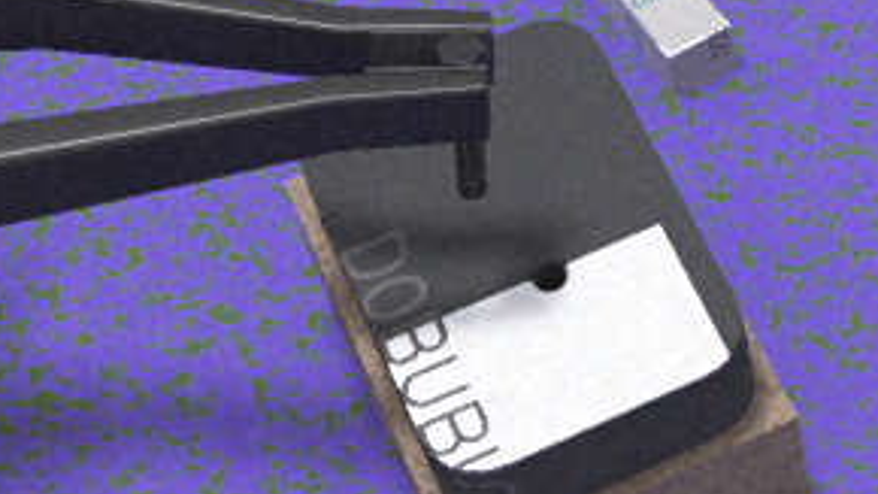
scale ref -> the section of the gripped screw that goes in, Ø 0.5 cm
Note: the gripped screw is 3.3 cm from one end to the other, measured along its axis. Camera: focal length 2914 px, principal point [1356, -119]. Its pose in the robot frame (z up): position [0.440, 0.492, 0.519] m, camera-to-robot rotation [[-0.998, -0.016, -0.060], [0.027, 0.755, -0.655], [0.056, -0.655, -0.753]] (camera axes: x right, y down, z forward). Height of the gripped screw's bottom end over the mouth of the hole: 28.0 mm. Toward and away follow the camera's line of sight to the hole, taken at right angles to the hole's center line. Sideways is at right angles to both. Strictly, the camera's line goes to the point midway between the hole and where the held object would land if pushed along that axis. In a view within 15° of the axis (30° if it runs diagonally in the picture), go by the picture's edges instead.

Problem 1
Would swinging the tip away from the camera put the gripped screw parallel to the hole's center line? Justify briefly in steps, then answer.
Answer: If it were straight, the gripped screw would be seen about 37° from end-on
It's seen about 46° from end-on
Its back end leans 46 - 37 = 9° away from the camera, so its tip points toward the camera
Answer: Yes
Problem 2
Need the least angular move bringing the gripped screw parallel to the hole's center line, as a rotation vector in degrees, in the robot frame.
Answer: [-11, 4, 0]
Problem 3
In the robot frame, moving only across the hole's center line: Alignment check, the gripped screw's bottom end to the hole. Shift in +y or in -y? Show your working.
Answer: Move right ≈ 8.6 mm, along [-0.93, -0.37, 0.00]
Move away from the camera ≈ -1.9 mm, along [0.37, -0.93, 0.00]
y: 8.6 × -0.37 + -1.9 × -0.93 = -1.4 mm
Answer: -y
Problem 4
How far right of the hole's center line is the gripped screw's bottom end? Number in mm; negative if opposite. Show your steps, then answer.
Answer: Tip at [472, 191], hole at [549, 274]
Gap along the axis ≈ 28.0 mm
Pushed straight in, it lands at [499, 280]
Its miss has a component of 49.9 px left
Scale that way ≈ 5.81 px/mm
Offset = 49.9 / 5.81 = 8.6 mm
Answer: -8.6
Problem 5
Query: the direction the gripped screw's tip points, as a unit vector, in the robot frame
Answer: [0.07, 0.20, -0.98]
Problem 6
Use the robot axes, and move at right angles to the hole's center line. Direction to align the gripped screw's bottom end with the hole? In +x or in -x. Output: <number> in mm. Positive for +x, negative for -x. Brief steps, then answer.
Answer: Move right ≈ 8.6 mm, along [-0.93, -0.37, 0.00]
Move away from the camera ≈ -1.9 mm, along [0.37, -0.93, 0.00]
x: 8.6 × -0.93 + -1.9 × 0.37 = -8.7 mm
Answer: -8.7
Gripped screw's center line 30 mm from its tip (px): [462, 61]
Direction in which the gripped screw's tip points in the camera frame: [-0.12, 0.79, 0.60]
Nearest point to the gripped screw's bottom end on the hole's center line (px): [525, 185]
